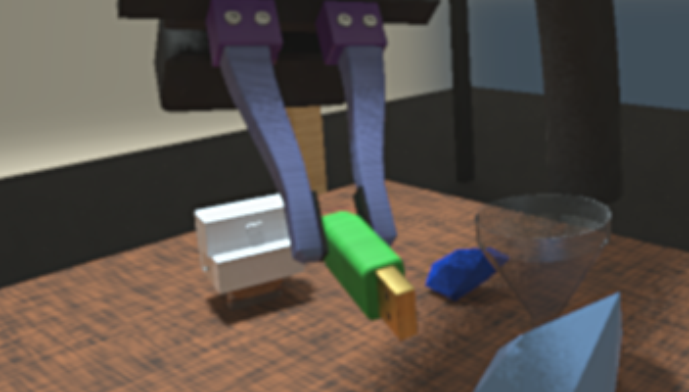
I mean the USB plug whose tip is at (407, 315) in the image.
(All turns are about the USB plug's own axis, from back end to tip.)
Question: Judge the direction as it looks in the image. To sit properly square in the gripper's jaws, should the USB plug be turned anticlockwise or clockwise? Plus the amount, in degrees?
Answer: Clockwise, 8°
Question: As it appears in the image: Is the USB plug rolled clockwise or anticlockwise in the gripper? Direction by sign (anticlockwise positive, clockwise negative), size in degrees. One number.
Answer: 8
